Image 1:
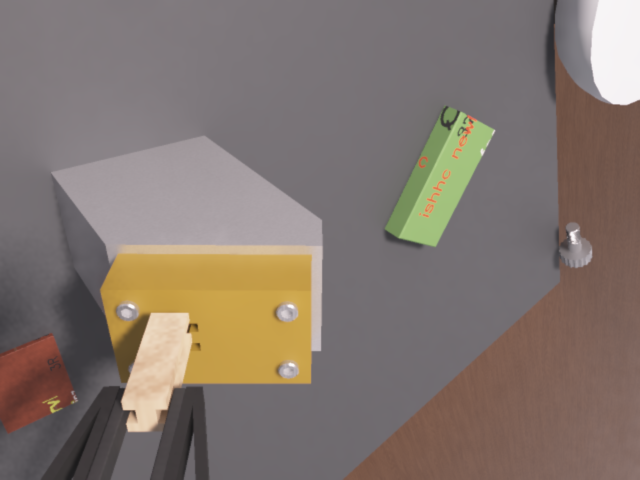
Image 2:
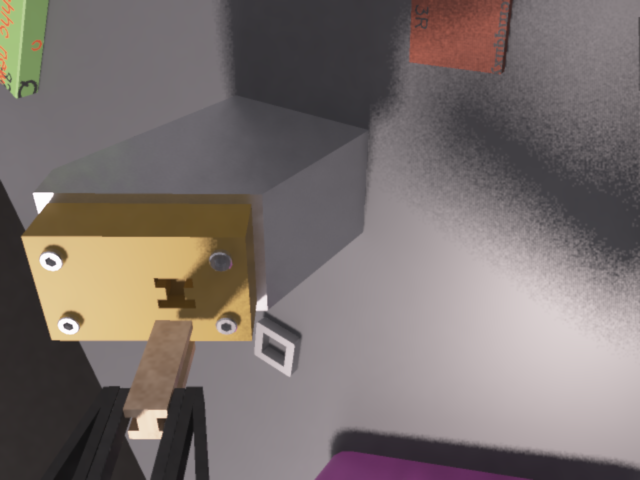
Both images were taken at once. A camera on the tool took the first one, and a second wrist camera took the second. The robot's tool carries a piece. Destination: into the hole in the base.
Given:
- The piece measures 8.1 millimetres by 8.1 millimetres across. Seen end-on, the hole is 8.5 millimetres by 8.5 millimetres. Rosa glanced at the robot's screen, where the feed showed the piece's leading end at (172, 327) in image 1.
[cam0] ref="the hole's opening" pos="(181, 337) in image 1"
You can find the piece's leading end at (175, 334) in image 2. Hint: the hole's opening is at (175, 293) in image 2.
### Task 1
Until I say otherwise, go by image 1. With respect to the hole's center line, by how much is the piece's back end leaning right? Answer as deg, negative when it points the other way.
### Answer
1
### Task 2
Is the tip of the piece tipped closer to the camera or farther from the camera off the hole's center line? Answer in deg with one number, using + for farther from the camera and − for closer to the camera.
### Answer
0
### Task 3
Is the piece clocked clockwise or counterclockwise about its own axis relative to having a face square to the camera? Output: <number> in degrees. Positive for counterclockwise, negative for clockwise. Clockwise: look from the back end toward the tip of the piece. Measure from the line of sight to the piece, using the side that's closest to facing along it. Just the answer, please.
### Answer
19
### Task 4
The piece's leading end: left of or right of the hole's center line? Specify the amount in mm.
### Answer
2.6 mm left
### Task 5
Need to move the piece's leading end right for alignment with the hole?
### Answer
Yes
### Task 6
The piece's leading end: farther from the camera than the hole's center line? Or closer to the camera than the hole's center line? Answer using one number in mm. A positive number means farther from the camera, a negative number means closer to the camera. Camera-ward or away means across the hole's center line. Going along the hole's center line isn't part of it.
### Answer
-7.0
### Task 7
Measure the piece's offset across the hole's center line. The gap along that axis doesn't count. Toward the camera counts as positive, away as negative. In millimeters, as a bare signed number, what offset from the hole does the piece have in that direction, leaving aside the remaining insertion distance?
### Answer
7.0
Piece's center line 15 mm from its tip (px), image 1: (158, 375)
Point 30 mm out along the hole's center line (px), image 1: (152, 440)
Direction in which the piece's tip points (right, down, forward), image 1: [-0.02, -0.53, 0.85]
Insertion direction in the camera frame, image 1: [-0.01, -0.53, 0.85]
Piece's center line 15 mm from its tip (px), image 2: (160, 383)
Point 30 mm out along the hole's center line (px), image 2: (143, 393)
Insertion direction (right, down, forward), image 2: [-0.01, -0.53, 0.85]
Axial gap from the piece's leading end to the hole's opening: 5.1 mm
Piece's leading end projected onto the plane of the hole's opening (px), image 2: (180, 319)
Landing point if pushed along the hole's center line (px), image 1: (176, 312)
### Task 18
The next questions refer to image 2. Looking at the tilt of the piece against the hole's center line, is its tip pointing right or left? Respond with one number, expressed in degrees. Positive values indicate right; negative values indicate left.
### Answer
1
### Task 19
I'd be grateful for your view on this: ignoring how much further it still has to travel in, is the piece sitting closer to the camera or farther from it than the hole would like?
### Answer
farther
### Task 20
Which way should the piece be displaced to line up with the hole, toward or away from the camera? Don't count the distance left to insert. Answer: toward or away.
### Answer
toward
